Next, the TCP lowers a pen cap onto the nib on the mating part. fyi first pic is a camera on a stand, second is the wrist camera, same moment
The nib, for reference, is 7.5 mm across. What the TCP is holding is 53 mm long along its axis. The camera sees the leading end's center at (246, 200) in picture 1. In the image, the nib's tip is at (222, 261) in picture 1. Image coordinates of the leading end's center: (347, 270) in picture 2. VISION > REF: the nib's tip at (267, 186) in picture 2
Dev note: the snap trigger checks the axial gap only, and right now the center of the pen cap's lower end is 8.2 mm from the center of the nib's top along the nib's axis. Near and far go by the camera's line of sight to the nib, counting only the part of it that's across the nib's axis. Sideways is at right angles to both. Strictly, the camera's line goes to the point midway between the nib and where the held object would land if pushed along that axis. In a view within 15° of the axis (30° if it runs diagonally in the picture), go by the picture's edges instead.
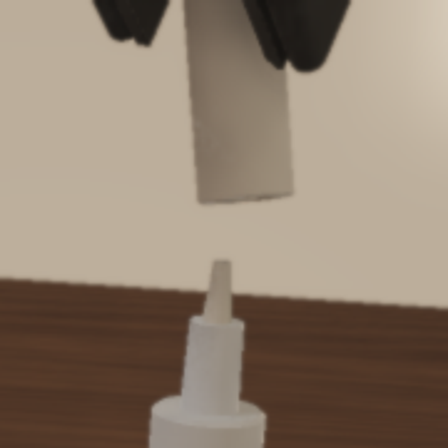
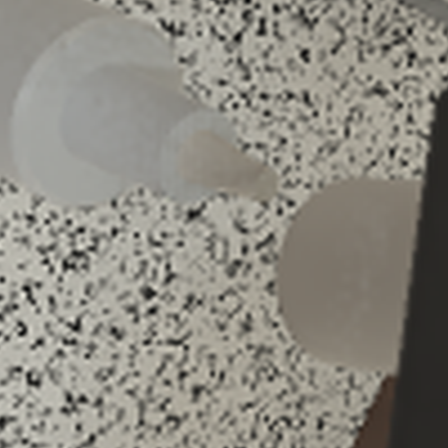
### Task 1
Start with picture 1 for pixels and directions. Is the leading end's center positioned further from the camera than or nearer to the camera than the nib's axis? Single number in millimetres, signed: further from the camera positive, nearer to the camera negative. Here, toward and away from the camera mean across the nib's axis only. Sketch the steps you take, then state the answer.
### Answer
Picture 1: leading end at (246, 200), nib at (222, 261)
Picture 2: leading end at (347, 270), nib at (267, 186)
Let g be the gap along the axis, d the offset away from picture 1's camera, and s the offset to the right in picture 1
s ≈ 2.2 mm
In picture 1 it looks 7.6 mm out along the axis: 0.98 g + 0.18 d = 7.6
In picture 2 it looks 2.7 mm across the axis (down is positive): -1.0 d + 0.09 s = 2.7
Solving: g = 8.2 mm, d = -2.5 mm
Answer: -2.5
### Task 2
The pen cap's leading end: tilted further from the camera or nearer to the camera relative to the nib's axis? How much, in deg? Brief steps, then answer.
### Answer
If it were straight, the pen cap would be seen about 81° from end-on
It's seen about 93° from end-on
Its back end leans 93 - 81 = 12° further from the camera, so its leading end points nearer to the camera
Answer: 12 deg nearer
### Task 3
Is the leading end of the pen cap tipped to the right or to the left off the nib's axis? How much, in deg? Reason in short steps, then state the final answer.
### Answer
Leading end at (246, 200)
20 mm back along its center line: (234, 32)
If it were straight, that would be at (261, 30)
The difference has a component of 26.9 px to the left
At about 8.32 px/mm, that's 26.9 / 8.32 = 3.2 mm
Its back end leans asin(3.2 / 20) = 9° that way, so its leading end points to the right
Answer: 9 deg right
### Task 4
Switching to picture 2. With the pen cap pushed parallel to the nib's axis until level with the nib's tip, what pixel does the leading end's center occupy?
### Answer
(268, 233)
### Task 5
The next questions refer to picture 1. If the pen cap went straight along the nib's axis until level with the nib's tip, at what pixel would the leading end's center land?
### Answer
(239, 266)
